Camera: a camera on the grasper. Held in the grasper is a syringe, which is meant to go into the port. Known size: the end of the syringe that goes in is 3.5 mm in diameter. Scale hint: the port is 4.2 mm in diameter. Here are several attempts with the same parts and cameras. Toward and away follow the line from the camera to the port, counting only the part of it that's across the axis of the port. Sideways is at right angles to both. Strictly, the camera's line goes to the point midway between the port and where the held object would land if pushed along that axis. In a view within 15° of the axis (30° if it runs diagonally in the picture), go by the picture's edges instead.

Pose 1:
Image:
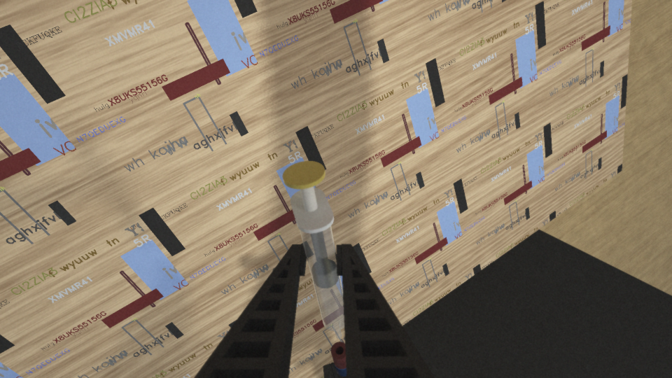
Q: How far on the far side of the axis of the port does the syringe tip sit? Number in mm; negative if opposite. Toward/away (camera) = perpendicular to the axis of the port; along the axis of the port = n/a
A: 2.8

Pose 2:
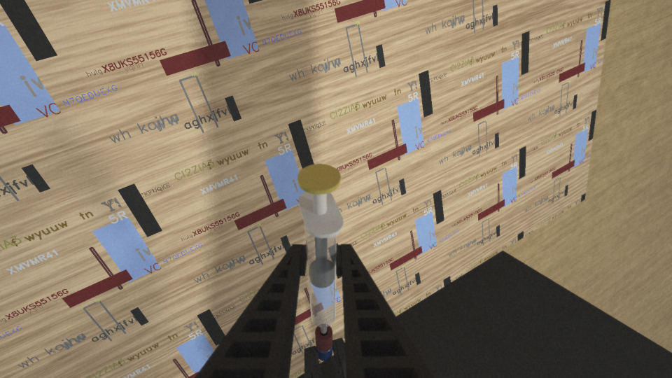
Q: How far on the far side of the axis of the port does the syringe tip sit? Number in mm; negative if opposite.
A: 0.0

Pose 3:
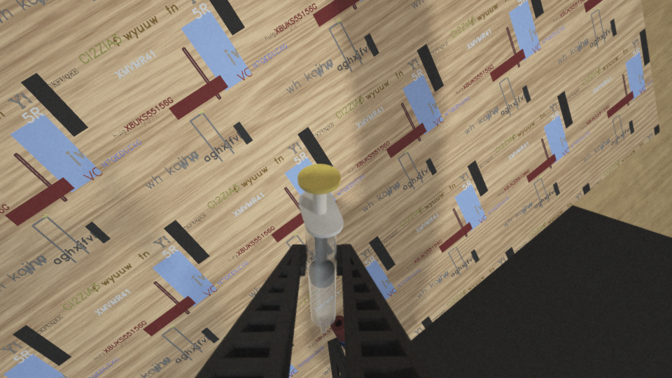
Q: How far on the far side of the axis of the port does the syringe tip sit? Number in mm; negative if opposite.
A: -3.3

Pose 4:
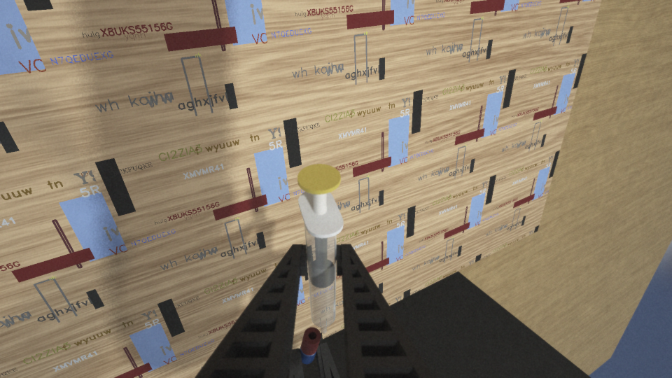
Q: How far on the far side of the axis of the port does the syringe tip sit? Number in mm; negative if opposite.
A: 2.5

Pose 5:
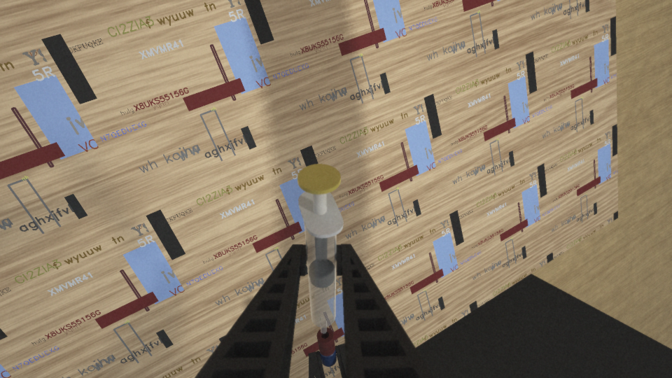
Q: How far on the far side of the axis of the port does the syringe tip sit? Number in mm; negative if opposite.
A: -3.1

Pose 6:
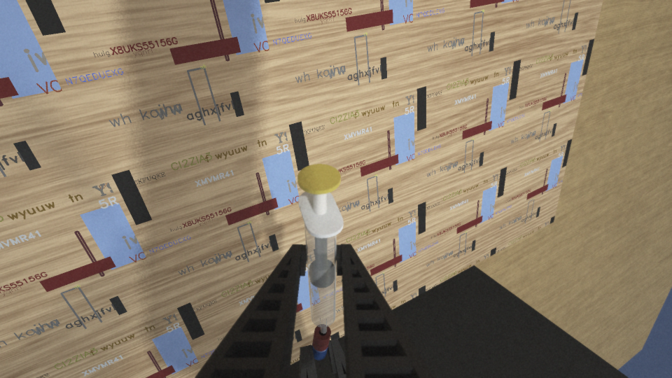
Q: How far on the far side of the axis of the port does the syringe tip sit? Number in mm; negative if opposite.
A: -2.9
